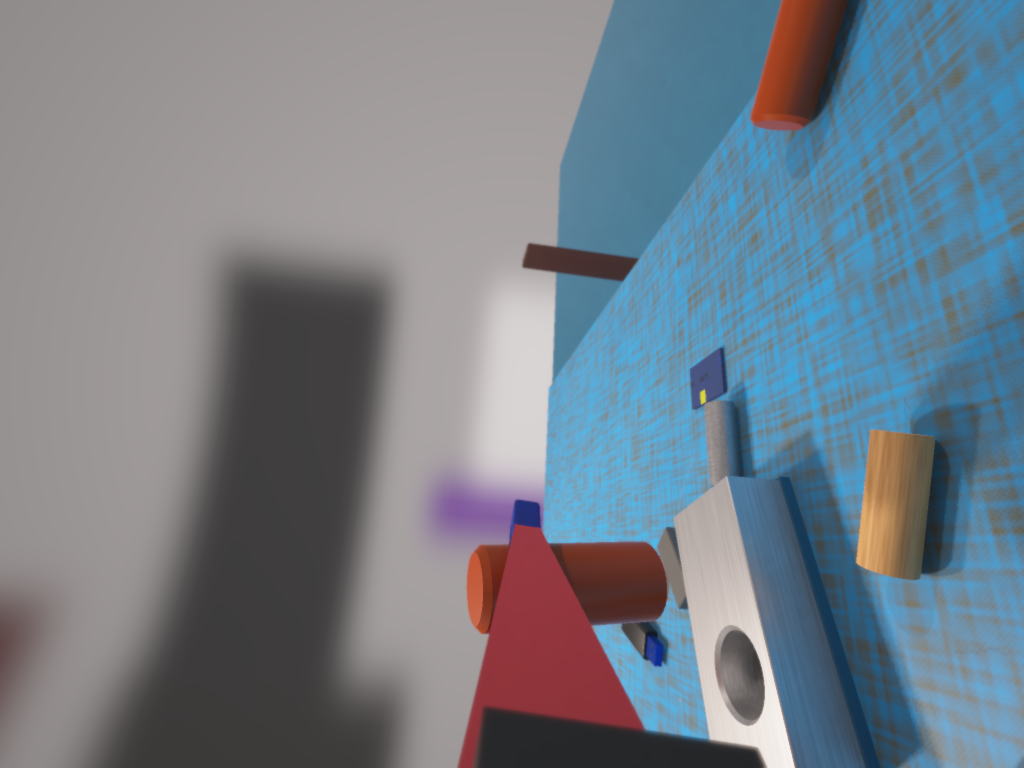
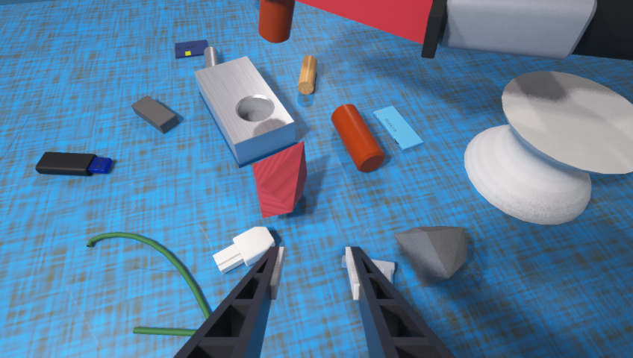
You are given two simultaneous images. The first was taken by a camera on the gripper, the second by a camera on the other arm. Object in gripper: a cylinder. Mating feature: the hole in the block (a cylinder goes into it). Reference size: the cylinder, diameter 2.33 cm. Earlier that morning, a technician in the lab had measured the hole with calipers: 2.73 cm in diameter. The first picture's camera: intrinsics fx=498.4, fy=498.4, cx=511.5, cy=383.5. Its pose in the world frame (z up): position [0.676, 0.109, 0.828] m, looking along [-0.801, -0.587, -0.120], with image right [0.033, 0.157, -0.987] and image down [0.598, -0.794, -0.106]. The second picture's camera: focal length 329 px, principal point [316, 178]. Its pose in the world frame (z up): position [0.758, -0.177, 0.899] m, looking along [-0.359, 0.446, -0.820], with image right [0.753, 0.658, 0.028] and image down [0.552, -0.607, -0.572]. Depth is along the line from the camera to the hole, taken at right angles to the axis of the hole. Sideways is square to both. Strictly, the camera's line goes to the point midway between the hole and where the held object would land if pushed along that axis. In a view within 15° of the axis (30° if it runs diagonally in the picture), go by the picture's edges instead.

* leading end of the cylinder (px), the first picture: [650, 579]
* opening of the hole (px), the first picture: [737, 673]
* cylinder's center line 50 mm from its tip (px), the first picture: [497, 587]
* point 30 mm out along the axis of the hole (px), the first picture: [655, 670]
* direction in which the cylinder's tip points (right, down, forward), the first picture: [0.95, 0.07, 0.30]
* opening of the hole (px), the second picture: [255, 107]
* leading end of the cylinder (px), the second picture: [274, 34]
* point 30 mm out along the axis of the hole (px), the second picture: [249, 75]
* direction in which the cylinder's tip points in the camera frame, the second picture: [-0.20, 0.53, 0.83]
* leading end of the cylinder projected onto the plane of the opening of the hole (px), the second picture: [277, 80]
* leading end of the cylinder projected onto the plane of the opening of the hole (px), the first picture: [770, 587]
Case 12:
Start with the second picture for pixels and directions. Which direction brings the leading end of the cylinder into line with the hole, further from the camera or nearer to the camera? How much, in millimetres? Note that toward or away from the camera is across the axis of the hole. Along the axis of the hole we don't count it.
nearer, 31.0 mm
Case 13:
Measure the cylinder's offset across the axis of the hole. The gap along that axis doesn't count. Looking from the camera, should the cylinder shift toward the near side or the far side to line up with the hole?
Near side
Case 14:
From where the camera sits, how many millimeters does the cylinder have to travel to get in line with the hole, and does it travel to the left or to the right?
20.6 mm, to the left
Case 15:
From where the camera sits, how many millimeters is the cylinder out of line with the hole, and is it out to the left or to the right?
20.6 mm, to the right
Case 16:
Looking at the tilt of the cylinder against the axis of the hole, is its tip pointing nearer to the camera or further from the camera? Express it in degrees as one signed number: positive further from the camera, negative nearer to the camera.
4
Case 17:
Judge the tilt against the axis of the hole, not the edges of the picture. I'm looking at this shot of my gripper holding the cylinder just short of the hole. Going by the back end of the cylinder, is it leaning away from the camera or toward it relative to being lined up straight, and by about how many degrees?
Toward the camera, 4°
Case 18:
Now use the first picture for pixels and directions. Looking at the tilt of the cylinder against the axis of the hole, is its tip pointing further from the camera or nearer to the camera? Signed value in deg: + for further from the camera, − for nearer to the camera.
9
